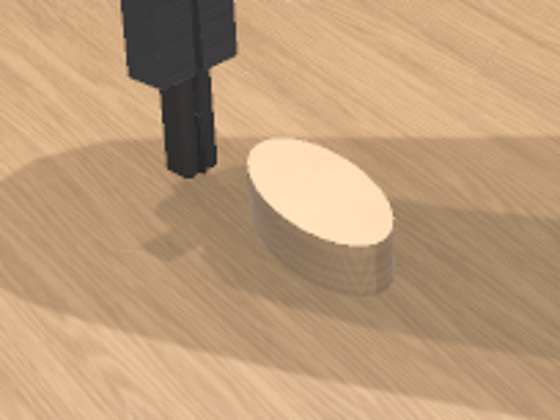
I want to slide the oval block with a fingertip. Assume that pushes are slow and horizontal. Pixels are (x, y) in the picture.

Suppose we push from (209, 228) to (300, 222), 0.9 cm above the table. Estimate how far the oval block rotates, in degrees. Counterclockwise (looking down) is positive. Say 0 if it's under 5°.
0
